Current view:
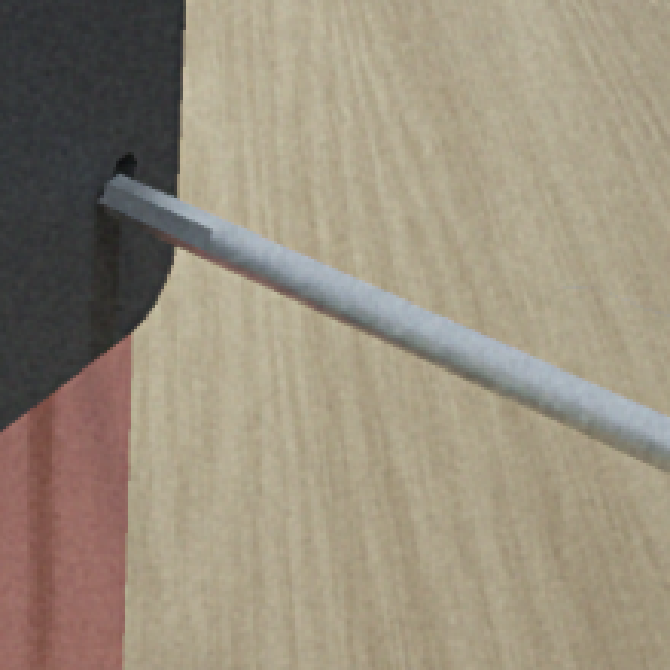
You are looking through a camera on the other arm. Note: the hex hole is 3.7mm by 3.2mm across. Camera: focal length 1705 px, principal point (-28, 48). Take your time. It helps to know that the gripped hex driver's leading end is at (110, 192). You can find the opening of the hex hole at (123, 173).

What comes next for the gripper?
Swing the gripped hex driver's rear end 4 degrees towards the camera, pivoting on its tip. Shift the gripped hex driver 1.8 mm up in the image and 1.3 mm away from the camera. Then guide it straight in.
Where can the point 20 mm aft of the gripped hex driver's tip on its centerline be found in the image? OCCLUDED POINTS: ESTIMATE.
(335, 294)
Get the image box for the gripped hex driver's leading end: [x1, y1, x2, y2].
[98, 173, 121, 211]
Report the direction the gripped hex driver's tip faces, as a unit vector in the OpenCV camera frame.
[-0.78, -0.33, 0.54]
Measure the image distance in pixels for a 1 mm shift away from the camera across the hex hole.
6.4
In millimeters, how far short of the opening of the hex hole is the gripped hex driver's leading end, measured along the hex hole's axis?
0.3 mm
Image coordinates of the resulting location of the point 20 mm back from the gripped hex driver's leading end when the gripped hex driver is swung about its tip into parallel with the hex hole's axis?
(330, 285)
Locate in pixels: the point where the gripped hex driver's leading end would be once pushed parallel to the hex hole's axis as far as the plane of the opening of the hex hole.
(107, 191)
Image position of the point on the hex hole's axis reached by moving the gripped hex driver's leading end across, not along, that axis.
(126, 174)
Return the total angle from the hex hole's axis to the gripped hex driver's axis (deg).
5
